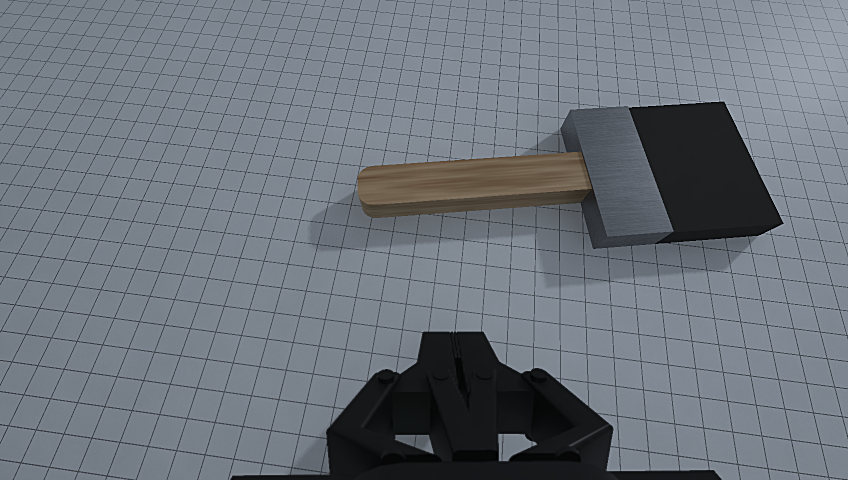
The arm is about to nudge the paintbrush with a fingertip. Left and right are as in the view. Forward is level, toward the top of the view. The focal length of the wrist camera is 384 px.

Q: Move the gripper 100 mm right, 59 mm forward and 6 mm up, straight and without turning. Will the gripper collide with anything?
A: Yes

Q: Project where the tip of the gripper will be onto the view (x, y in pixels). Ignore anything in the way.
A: (699, 195)

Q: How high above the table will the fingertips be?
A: 13 mm
